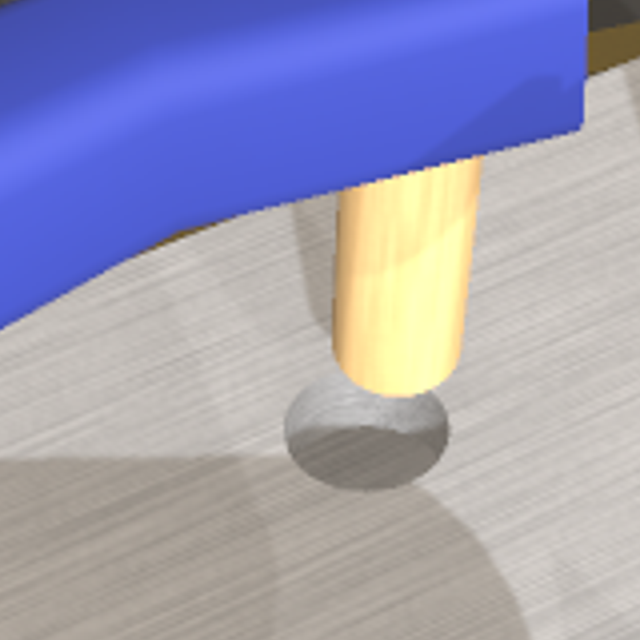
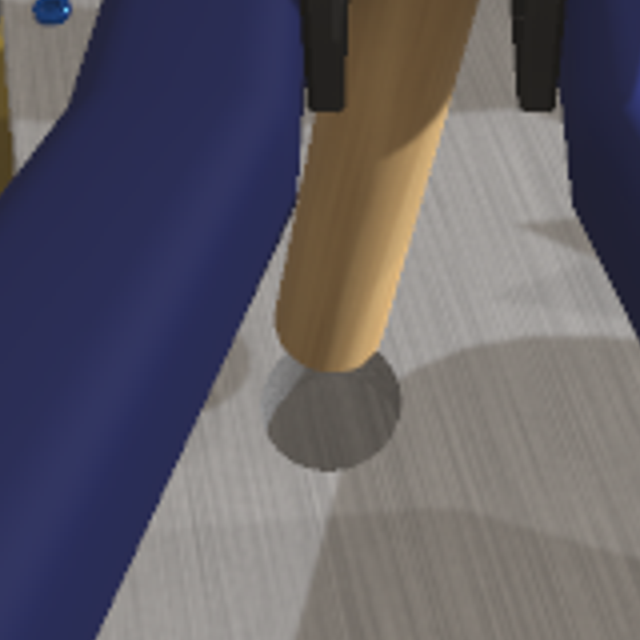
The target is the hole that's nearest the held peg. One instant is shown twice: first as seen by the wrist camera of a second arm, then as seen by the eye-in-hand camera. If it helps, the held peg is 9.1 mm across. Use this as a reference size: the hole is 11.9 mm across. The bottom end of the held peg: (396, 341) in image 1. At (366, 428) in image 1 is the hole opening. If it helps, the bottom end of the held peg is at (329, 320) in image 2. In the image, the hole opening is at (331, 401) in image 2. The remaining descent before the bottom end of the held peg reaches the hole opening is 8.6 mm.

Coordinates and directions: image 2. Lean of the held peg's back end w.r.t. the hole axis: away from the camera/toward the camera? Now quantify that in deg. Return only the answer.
toward, 1 degree
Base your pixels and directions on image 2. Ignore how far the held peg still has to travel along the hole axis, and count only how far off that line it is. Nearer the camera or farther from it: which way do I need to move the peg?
Nearer the camera.
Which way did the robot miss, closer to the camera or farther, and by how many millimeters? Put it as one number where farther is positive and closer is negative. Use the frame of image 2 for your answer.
+2.2 mm
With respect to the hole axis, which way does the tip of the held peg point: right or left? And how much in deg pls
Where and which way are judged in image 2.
left, 10 degrees
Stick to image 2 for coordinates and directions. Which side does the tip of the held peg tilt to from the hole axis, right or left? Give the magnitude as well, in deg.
left, 10 degrees
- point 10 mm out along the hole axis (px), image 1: (366, 333)
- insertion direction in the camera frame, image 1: [-0.03, 0.68, 0.74]
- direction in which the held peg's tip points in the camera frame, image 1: [-0.07, 0.55, 0.83]
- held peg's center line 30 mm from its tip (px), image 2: (387, 83)
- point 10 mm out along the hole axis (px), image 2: (327, 335)
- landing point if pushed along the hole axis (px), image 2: (332, 377)
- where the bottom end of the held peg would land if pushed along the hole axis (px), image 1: (395, 423)
